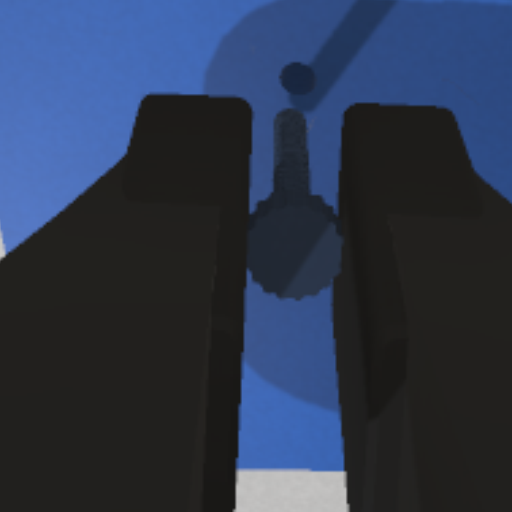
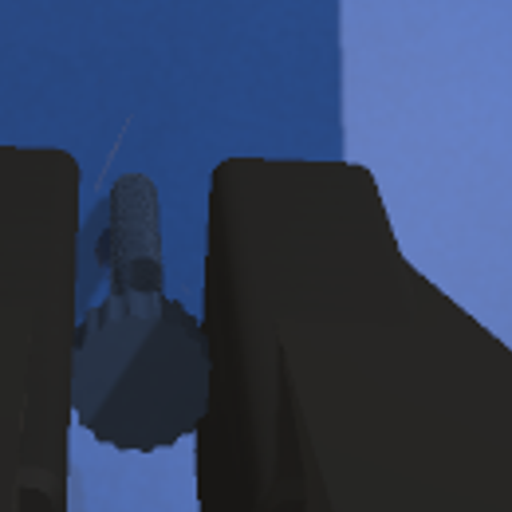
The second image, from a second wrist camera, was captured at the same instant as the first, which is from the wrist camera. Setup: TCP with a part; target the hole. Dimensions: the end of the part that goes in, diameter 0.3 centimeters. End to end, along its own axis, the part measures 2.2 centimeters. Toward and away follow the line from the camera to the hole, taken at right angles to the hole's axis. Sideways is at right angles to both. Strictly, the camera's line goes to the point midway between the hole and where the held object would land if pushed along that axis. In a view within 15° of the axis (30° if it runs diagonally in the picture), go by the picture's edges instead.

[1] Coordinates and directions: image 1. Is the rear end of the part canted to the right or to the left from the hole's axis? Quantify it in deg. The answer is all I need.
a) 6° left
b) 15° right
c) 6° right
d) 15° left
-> c

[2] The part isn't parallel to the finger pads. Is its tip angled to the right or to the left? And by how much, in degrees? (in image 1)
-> 0°

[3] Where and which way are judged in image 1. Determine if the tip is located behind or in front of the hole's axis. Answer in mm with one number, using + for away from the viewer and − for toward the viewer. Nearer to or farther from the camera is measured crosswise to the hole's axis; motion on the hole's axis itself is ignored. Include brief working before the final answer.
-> Image 1: tip at [289, 123], hole at [297, 78]
Image 2: tip at [133, 194], hole at [121, 249]
Let g be the gap along the axis, d the offset away from image 1's camera, and s the offset to the right in image 1
s ≈ 0.2 mm
In image 1 it looks 3.9 mm out along the axis: 0.52 g + 0.85 d = 3.9
In image 2 it looks -2.5 mm out along the axis: 0.32 g - 0.74 d - 0.6 s = -2.5
Solving: g = 1.3 mm, d = 3.8 mm
=> 3.8

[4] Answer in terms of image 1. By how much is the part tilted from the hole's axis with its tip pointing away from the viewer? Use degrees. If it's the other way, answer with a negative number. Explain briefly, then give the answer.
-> Tip at [289, 123]
20 mm back along its center line: [293, 239]
If it were straight, that would be at [253, 276]
The difference has a component of 42.0 px toward the viewer
At about 11.54 px/mm, that's 42.0 / 11.54 = 3.6 mm
Its rear end leans asin(3.6 / 20) = 10° that way, so its tip points away from the viewer
=> 10

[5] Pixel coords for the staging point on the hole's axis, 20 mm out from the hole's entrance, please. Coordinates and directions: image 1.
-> [263, 222]

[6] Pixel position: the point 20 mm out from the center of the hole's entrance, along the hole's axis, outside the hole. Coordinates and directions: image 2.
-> [182, 367]

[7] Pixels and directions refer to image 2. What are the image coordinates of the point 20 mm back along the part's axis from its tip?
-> [139, 364]

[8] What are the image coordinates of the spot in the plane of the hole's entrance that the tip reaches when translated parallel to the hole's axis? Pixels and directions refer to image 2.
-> [130, 188]

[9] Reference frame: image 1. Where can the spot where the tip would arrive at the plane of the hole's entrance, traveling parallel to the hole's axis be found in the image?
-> [291, 115]

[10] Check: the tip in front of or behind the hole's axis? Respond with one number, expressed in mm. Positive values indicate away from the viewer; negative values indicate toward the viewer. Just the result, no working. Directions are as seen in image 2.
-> -3.0

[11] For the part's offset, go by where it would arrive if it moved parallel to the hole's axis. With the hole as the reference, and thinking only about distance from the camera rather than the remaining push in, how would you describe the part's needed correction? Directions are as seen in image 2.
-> Further from the camera
